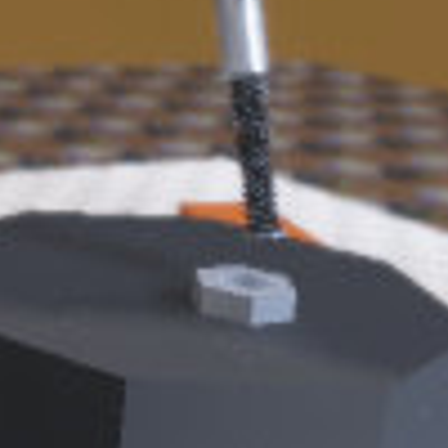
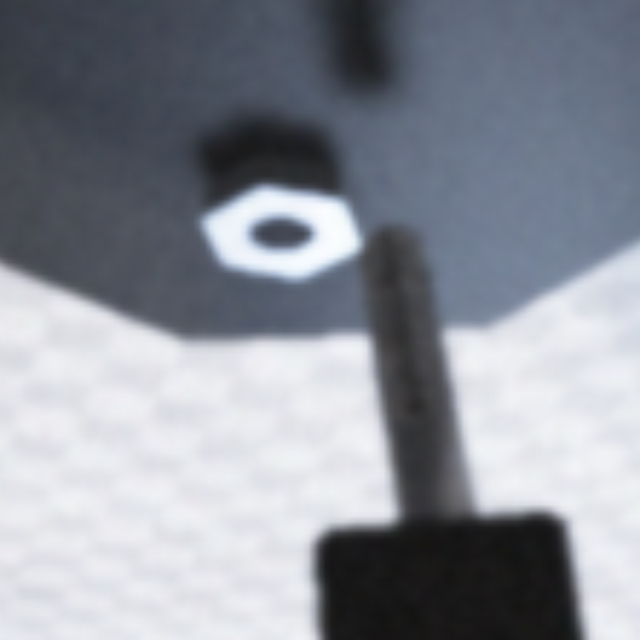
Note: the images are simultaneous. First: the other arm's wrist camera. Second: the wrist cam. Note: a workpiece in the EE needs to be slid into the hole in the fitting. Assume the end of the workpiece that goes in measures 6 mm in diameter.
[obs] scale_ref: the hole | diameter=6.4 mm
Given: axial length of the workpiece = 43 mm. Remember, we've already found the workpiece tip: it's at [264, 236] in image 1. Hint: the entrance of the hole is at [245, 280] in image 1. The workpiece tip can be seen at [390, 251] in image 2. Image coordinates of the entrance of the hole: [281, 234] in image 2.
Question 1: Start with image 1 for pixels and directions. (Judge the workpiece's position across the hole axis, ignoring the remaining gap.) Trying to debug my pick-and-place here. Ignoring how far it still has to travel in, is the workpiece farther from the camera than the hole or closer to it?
Farther
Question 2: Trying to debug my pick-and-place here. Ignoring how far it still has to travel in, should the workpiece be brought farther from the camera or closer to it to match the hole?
Closer
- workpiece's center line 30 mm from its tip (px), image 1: [239, 17]
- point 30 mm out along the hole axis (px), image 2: [277, 561]
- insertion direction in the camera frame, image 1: [-0.06, 0.97, 0.23]
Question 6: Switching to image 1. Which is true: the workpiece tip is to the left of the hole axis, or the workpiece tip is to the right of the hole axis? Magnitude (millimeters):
right, 1.8 mm
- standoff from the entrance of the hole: 3.8 mm
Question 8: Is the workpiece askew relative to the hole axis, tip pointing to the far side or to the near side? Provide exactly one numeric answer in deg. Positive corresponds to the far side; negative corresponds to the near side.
-13
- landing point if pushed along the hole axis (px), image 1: [261, 263]
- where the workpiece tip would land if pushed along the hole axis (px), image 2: [389, 213]
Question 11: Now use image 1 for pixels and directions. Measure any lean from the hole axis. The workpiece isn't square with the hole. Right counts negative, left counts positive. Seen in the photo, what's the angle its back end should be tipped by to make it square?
-13°
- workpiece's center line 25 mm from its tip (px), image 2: [429, 471]
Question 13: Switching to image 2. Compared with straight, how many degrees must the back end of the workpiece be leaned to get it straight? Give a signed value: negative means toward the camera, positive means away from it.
+18°
